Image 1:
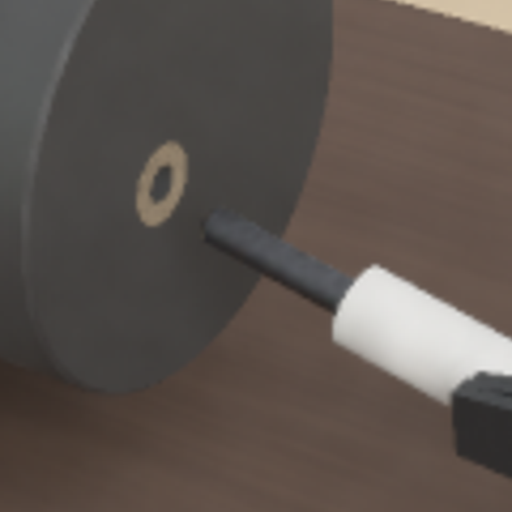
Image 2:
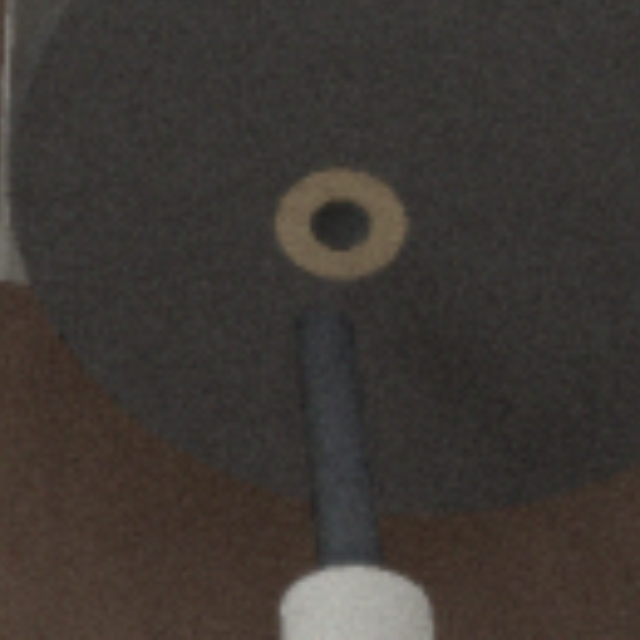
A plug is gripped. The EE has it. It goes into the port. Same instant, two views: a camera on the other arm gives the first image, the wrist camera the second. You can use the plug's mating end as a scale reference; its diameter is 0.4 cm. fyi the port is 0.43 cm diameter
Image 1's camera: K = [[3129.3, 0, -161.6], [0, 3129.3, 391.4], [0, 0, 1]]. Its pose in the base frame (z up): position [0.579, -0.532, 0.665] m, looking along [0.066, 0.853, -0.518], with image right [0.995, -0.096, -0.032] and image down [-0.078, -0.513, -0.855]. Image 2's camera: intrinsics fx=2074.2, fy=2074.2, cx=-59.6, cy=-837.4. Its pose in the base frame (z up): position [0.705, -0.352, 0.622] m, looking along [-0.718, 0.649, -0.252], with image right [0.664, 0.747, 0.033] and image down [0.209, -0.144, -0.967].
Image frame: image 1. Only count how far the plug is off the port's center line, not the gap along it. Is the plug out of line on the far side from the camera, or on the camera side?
On the camera side, 1.0 mm.

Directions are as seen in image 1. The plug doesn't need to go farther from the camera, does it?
Yes, it does.

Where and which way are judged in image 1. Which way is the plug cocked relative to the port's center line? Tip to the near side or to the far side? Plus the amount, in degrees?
7° to the near side

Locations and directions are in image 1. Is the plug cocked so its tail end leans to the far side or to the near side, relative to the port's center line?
Far side

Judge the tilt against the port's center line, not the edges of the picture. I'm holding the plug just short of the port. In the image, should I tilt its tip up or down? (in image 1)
Down

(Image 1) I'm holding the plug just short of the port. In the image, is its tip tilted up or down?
Up

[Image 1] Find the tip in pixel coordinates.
[208, 221]

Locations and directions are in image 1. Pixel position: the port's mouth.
[161, 184]

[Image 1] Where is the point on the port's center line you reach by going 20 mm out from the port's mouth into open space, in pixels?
[327, 238]

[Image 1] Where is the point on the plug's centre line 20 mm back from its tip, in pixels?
[373, 313]

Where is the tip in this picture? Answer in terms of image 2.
[322, 318]

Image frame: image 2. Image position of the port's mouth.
[340, 224]

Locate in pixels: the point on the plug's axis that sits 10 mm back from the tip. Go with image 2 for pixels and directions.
[339, 471]

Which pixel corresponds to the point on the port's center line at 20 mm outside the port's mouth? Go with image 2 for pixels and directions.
[382, 472]

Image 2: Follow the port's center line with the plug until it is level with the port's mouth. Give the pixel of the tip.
[310, 237]

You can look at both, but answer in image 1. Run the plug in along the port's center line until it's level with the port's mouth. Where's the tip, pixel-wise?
[150, 202]
